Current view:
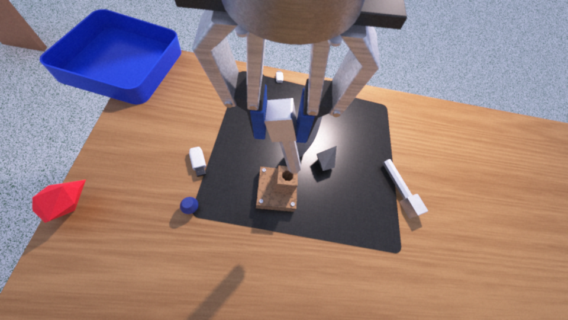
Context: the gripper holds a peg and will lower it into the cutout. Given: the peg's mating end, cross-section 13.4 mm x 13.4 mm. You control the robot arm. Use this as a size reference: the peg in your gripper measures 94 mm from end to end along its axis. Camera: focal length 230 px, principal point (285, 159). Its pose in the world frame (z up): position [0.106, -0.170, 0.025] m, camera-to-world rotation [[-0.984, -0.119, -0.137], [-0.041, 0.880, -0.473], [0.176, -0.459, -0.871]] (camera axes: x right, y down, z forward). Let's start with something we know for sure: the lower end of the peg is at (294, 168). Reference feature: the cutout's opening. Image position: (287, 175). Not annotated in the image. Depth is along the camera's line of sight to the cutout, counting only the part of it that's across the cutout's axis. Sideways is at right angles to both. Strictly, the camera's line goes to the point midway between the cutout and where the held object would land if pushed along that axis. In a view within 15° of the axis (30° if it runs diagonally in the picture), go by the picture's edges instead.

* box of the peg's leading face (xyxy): [288, 162, 300, 173]
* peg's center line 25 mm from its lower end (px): (291, 156)
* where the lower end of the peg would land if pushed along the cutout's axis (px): (287, 182)
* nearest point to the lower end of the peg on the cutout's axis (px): (294, 160)
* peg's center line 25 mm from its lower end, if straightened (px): (299, 157)
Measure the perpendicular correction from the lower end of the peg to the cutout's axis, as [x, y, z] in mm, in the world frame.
[0.1, -9.5, 0.0]
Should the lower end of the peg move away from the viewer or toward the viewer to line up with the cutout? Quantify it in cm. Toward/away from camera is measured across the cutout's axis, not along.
away, 0.9 cm
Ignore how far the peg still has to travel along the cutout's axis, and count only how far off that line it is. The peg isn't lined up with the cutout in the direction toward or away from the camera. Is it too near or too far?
Too near
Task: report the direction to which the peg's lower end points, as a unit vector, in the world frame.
[-0.33, 0.02, -0.94]
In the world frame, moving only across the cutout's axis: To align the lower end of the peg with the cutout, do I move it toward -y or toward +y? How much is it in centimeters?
-y, 0.9 cm
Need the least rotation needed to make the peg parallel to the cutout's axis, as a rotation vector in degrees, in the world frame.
[-1, -19, 0]
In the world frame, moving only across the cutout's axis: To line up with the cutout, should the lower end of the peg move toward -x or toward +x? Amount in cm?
0.0 cm
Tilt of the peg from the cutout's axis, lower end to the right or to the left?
right
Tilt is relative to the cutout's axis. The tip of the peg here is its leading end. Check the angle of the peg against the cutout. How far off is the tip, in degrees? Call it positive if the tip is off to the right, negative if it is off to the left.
+18°
